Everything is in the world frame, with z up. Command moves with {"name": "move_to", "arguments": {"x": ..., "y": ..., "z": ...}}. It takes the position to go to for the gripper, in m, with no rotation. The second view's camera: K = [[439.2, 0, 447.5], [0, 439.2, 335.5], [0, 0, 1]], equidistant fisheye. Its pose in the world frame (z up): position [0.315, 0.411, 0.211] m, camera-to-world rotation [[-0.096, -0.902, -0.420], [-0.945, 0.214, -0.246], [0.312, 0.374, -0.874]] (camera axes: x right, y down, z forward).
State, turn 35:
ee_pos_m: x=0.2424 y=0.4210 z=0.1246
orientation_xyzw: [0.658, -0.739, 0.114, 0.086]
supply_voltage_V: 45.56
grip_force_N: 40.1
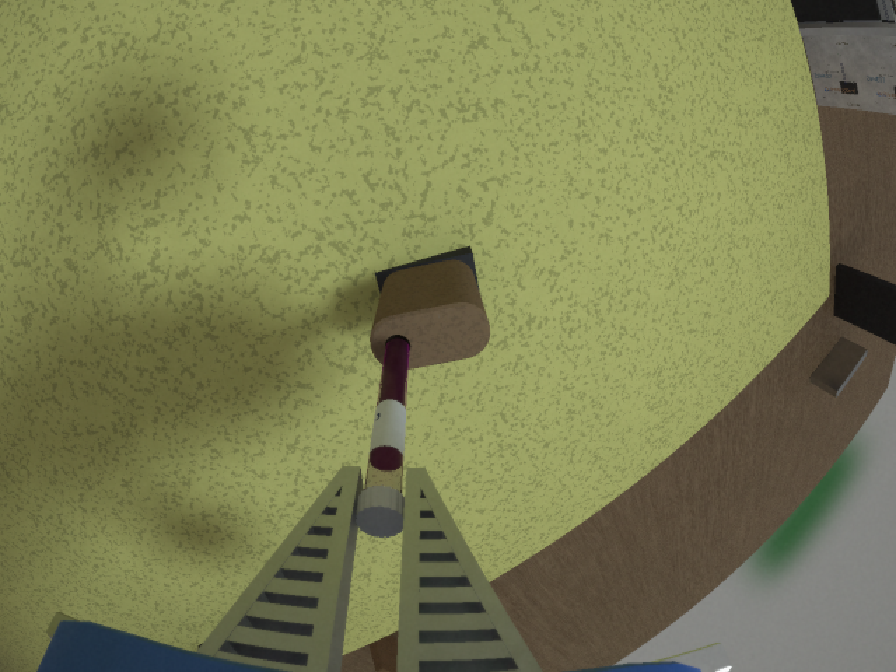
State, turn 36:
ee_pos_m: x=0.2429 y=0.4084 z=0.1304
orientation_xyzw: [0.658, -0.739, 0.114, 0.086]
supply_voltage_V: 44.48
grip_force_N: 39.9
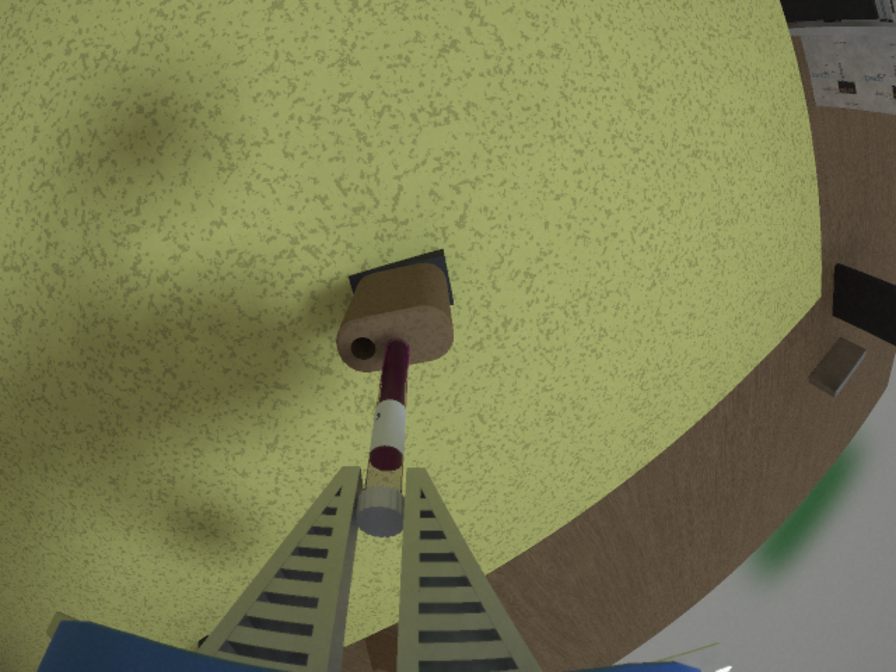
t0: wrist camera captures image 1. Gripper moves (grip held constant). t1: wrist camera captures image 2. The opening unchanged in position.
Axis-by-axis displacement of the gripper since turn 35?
x=0.0005 y=-0.0126 z=0.0058
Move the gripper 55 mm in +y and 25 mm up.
{"name": "move_to", "arguments": {"x": 0.2429, "y": 0.4634, "z": 0.1554}}
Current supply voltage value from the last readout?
44.48 V
